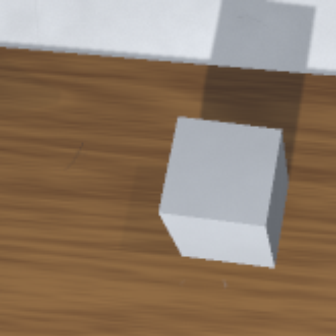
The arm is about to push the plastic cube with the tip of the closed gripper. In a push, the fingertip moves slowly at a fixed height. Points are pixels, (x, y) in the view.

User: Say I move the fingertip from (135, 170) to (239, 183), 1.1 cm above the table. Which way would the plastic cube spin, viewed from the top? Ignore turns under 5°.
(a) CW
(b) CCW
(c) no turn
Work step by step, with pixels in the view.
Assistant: In the view, it goes mostly right.
The center of mass is at (229, 196). Projected to the push's height, it's at (232, 206).
The push's line passes above the center of mass.
Pushing right, above the center of mass, turns it clockwise.
Answer: a
